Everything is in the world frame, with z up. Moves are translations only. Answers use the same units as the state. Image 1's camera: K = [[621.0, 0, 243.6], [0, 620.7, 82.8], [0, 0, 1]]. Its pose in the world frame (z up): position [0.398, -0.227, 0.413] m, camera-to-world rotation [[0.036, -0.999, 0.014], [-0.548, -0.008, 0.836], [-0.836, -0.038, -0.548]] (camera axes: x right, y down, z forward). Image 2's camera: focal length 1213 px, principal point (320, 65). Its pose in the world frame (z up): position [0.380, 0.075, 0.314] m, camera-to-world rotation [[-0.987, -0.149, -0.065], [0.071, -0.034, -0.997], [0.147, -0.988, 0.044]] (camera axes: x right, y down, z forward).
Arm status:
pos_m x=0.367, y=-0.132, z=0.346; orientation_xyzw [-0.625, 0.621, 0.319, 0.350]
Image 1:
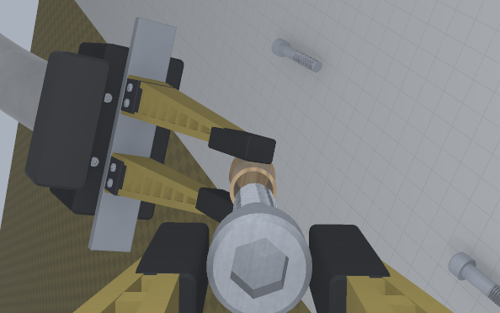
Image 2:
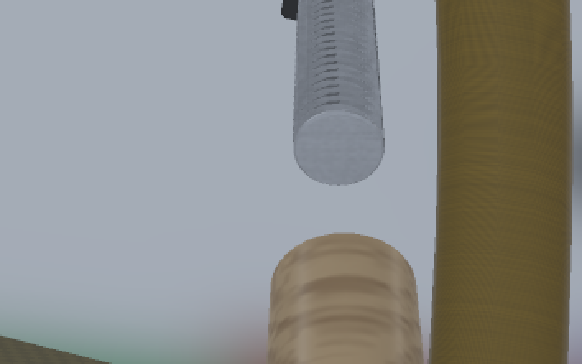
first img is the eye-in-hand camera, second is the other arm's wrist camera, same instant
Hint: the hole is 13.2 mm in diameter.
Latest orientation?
[-0.625, 0.621, 0.319, 0.350]
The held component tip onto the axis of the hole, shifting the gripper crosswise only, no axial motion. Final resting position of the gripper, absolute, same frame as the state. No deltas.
x=0.367, y=-0.132, z=0.346
